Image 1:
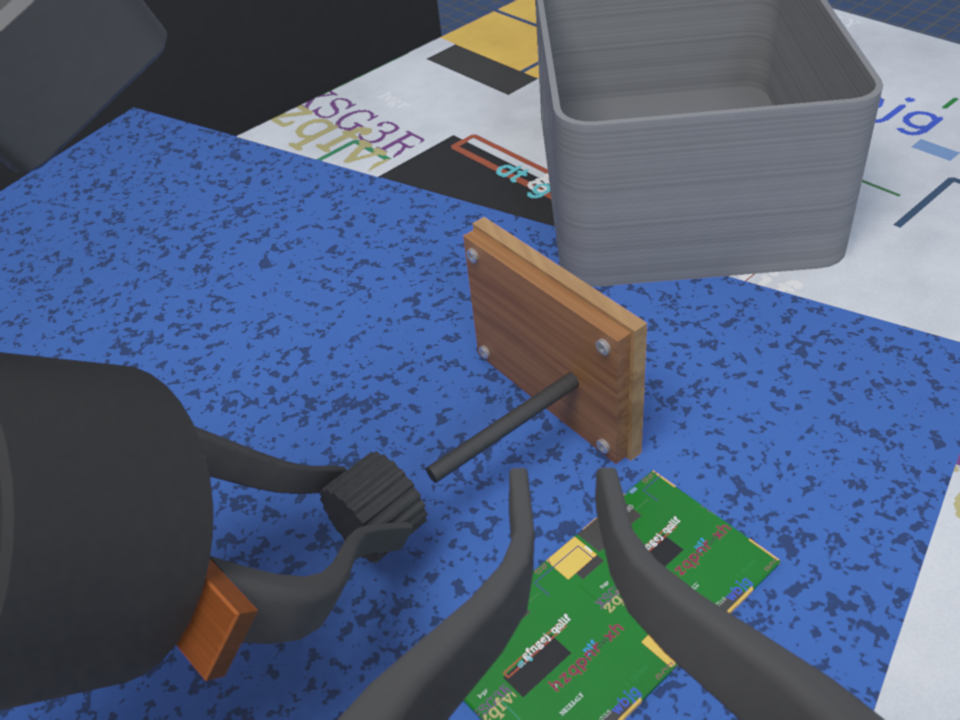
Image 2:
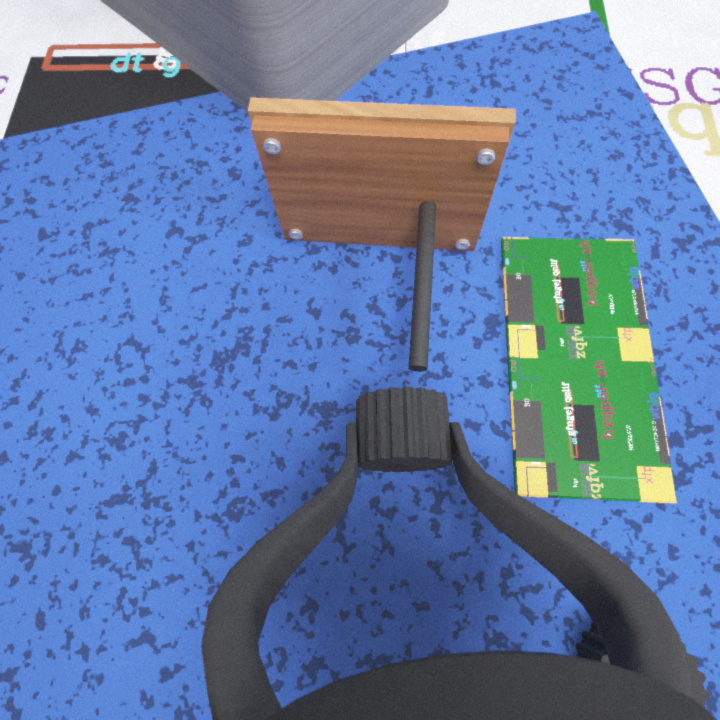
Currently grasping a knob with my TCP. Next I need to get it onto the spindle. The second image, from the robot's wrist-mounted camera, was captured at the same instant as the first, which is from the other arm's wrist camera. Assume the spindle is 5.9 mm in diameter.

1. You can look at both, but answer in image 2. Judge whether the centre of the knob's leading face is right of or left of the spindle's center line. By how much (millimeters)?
Left, 4.4 mm
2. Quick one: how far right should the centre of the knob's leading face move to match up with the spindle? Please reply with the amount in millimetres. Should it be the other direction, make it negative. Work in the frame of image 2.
4.4
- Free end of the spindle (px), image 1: [431, 475]
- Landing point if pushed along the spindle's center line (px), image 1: [423, 470]
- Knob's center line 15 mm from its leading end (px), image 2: [403, 449]
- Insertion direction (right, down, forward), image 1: [0.77, -0.48, 0.41]
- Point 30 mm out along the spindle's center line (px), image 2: [411, 466]
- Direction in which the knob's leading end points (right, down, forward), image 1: [0.71, -0.53, 0.48]
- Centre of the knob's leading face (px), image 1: [397, 487]
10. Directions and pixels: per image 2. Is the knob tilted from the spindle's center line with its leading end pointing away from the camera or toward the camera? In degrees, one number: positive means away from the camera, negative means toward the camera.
0
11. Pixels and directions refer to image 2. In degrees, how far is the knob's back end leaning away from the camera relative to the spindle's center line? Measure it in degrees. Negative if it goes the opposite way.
0
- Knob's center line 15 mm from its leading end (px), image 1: [360, 517]
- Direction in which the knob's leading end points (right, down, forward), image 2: [-0.01, -0.93, 0.36]
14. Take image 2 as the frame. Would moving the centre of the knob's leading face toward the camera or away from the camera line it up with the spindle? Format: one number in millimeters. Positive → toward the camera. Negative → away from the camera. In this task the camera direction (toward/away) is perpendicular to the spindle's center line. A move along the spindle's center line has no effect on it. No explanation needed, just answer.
1.3
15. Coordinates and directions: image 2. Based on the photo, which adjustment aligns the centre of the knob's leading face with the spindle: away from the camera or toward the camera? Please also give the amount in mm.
Toward, 1.3 mm
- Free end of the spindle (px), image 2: [417, 368]
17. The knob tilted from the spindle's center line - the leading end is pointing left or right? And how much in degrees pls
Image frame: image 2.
Left, 6°
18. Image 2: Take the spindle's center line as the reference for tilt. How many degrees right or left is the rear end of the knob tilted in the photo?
6° right.
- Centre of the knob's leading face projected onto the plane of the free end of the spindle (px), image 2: [403, 369]
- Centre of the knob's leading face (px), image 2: [401, 400]
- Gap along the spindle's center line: 10.1 mm
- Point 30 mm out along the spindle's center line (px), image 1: [350, 529]
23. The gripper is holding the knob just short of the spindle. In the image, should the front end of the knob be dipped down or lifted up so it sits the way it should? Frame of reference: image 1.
down
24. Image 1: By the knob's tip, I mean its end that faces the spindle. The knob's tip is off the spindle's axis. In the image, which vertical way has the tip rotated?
Up
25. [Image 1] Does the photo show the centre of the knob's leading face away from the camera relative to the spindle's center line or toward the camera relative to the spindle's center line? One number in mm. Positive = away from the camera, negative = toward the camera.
3.8
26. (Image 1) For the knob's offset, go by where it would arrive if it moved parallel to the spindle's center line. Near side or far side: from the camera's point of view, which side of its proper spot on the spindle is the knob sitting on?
Far side
